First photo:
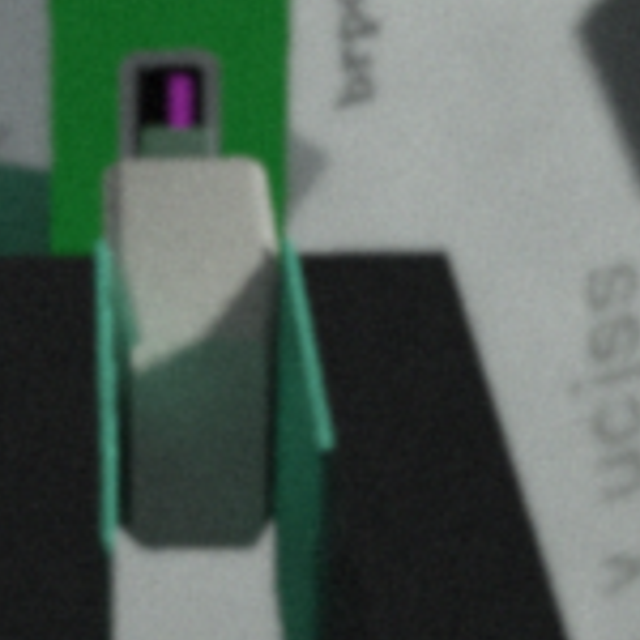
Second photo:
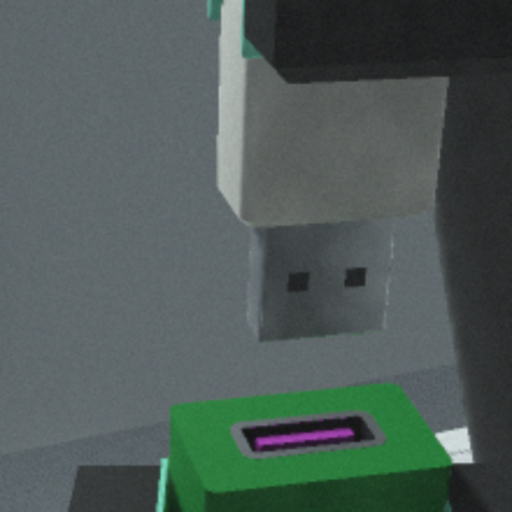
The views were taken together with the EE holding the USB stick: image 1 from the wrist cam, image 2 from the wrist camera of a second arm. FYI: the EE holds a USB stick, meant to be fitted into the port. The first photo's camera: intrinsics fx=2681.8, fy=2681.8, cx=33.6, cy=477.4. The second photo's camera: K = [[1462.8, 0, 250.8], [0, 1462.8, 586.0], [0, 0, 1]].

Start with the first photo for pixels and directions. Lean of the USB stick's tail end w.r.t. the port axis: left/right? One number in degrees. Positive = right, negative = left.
0.0
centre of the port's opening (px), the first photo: (169, 149)
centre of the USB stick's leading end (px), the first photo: (175, 211)
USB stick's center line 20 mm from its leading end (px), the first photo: (188, 342)
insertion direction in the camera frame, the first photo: [0.01, -0.48, 0.88]
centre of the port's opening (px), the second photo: (308, 434)
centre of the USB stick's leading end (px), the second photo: (315, 327)
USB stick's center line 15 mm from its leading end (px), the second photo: (326, 168)
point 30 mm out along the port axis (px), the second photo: (329, 125)
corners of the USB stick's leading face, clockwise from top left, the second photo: (246, 322), (369, 311), (385, 332), (258, 344)
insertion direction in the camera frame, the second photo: [-0.04, 0.81, 0.59]
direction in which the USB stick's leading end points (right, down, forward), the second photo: [-0.04, 0.81, 0.59]
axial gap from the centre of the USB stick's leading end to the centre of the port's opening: 11 mm
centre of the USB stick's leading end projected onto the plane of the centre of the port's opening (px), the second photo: (308, 434)
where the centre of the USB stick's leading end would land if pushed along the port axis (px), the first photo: (169, 149)
